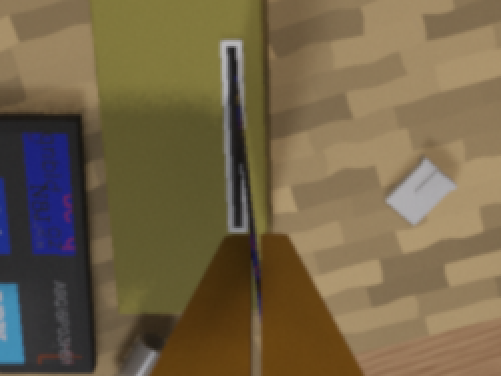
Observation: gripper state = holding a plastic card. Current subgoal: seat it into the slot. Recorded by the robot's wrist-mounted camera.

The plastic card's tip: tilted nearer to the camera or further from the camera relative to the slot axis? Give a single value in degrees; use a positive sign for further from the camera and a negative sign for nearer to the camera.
6

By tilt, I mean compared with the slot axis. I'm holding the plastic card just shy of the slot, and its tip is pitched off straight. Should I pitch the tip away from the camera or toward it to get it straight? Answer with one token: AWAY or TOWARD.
TOWARD

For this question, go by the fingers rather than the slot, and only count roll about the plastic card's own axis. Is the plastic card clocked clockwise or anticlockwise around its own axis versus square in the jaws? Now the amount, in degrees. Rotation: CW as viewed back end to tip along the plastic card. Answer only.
5 degrees anticlockwise

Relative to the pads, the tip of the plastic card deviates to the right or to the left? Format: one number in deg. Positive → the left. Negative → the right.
2

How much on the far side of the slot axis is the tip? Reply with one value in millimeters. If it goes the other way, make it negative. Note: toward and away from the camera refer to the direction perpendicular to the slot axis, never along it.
7.1

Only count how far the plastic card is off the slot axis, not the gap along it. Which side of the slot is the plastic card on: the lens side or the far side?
the far side

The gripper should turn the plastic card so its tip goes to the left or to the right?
So the tip goes to the right.

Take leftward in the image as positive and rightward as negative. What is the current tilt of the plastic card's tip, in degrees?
2°

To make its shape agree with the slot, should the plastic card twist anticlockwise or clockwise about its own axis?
clockwise

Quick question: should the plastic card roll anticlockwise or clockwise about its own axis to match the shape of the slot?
clockwise
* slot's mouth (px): [234, 140]
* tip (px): [247, 167]
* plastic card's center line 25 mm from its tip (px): [249, 190]
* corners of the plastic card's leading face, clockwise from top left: [234, 81], [238, 80], [258, 248], [255, 249]
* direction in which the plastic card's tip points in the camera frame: [-0.06, -0.25, 0.97]
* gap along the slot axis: 2.7 mm
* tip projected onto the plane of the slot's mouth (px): [247, 163]
